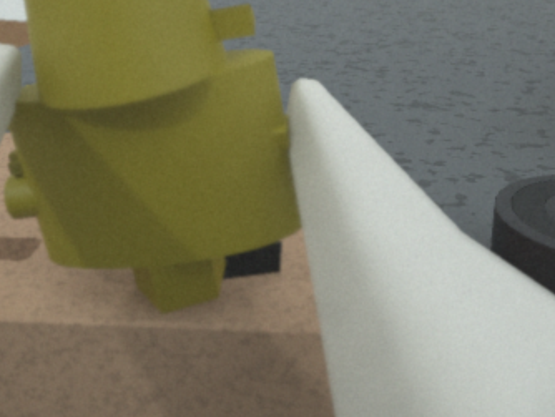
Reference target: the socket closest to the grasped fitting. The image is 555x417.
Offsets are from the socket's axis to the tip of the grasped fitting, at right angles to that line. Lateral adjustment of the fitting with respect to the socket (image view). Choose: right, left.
Right
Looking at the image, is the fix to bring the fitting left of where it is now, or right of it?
The fix is to bring it right.
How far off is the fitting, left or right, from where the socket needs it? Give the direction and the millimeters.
9.0 mm left
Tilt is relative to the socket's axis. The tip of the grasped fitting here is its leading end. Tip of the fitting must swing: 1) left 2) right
1
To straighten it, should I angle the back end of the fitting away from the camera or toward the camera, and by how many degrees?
Away from the camera, 2 degrees
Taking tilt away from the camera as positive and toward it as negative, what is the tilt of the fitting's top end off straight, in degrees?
-2°
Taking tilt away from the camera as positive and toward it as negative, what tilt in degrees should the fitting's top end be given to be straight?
+2°
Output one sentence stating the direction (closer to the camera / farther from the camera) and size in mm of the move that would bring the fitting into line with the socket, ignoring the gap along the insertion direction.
Move it 12.2 mm farther from the camera.
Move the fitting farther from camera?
Yes
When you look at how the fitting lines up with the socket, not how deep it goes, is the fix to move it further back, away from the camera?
Yes
